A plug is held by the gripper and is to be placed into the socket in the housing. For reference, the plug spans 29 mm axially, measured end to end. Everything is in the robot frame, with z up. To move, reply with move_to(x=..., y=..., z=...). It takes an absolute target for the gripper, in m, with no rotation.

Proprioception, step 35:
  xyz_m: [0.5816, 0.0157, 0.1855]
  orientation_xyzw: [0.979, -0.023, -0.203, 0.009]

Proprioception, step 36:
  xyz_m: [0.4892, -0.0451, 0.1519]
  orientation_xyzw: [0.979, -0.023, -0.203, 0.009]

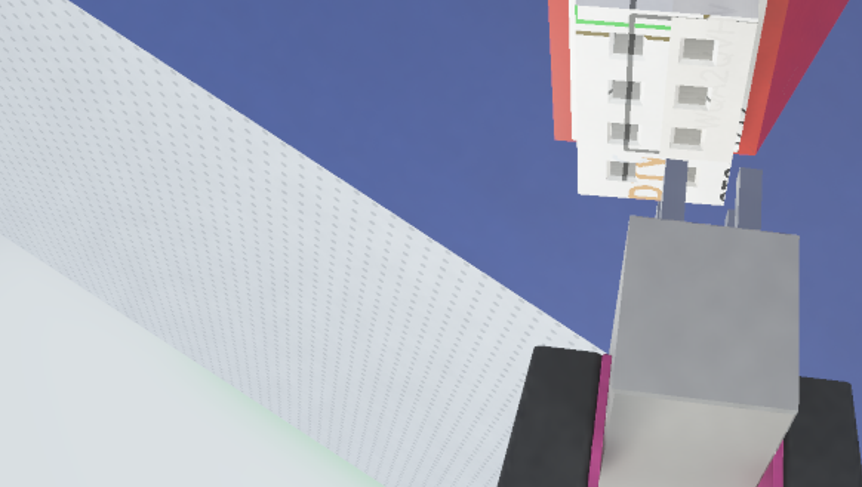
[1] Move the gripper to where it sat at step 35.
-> move_to(x=0.5816, y=0.0157, z=0.1855)
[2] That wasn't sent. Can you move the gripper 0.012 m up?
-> move_to(x=0.4892, y=-0.0451, z=0.1639)
